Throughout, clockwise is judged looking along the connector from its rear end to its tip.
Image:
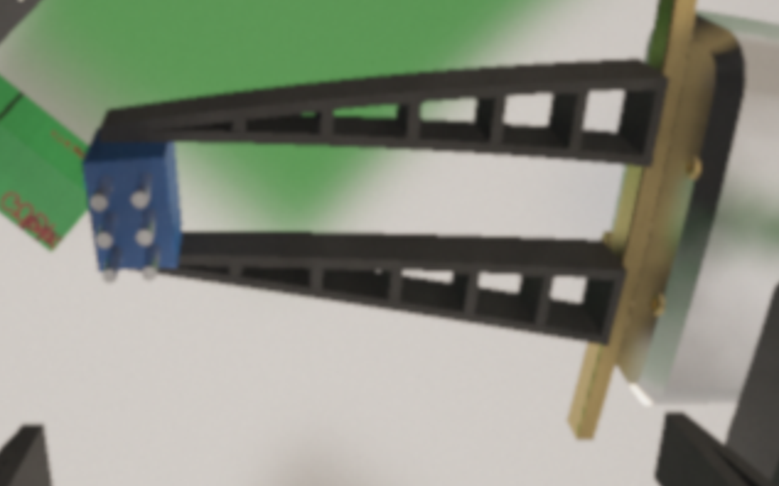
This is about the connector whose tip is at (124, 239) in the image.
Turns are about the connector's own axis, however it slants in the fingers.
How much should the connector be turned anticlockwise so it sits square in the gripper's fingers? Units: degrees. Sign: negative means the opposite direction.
5

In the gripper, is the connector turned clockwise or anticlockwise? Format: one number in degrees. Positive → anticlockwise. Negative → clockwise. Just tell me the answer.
-5
